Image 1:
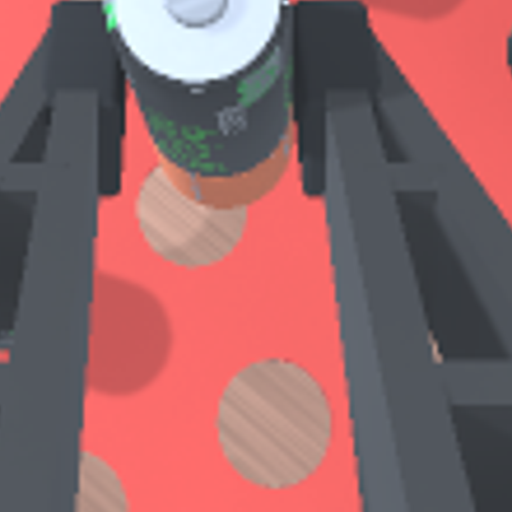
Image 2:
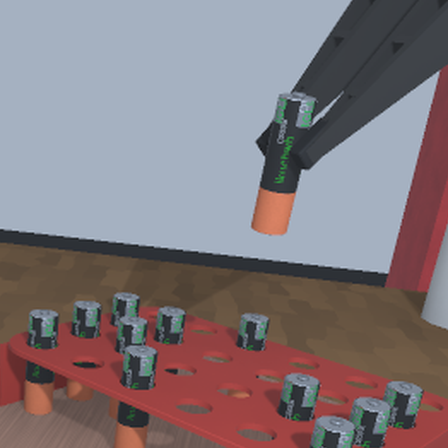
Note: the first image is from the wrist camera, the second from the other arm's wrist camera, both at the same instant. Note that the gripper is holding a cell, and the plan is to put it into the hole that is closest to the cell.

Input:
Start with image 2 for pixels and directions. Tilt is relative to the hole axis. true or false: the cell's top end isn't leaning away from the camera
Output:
true

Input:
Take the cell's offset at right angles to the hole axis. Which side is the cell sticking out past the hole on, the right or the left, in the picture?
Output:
right

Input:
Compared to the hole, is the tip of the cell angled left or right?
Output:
Left.
